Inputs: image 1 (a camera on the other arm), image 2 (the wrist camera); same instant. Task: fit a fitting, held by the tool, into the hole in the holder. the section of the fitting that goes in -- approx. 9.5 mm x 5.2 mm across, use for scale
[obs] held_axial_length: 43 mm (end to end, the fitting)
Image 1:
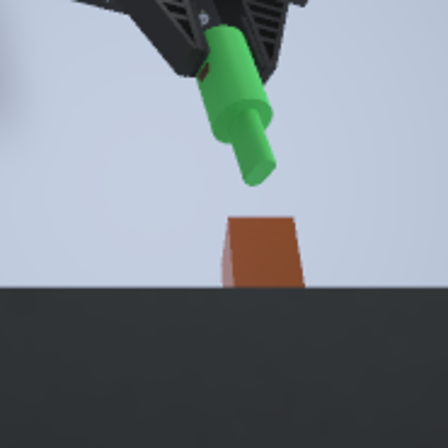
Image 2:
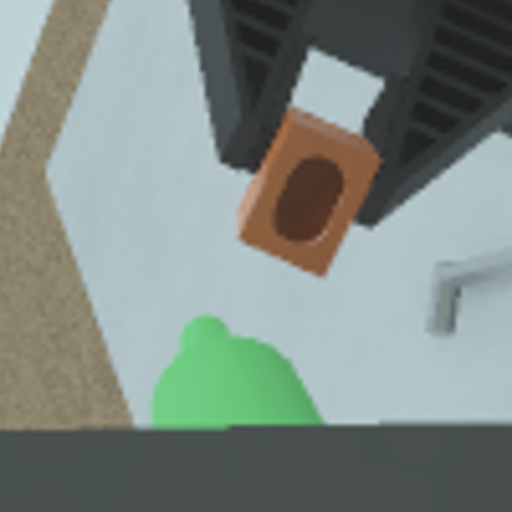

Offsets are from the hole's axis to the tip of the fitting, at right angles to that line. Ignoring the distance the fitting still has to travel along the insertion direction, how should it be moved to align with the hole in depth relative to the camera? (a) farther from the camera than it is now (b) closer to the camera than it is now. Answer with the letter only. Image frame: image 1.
b
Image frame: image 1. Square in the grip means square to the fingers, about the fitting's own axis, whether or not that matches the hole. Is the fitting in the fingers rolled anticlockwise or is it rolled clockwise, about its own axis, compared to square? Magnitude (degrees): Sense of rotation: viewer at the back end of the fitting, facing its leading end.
3° anticlockwise
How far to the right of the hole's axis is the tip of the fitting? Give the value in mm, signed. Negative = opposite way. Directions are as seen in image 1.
+2.6
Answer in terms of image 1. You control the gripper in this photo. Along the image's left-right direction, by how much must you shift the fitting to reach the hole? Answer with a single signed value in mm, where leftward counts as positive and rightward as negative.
+2.6 mm
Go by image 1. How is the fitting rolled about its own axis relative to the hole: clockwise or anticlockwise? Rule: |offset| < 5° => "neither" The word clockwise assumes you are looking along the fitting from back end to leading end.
anticlockwise
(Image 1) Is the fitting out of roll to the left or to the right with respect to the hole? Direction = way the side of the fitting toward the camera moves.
right
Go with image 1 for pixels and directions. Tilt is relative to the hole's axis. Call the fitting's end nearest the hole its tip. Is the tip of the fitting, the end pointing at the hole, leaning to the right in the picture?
Yes
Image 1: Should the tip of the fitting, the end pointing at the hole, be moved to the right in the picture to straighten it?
No
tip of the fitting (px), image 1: x=260, y=173
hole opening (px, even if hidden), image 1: x=255, y=242
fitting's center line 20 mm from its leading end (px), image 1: x=238, y=111
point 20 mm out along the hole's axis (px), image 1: x=246, y=159
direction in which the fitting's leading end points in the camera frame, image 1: [0.17, 0.76, -0.62]
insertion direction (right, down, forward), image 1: [0.00, 0.78, -0.63]
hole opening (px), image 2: x=308, y=200
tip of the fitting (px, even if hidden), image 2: x=205, y=358
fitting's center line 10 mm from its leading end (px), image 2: x=219, y=393
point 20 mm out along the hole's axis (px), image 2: x=317, y=230
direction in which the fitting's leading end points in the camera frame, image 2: [-0.02, -0.26, 0.97]
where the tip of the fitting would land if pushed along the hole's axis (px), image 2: x=211, y=295
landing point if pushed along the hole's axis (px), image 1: x=274, y=286
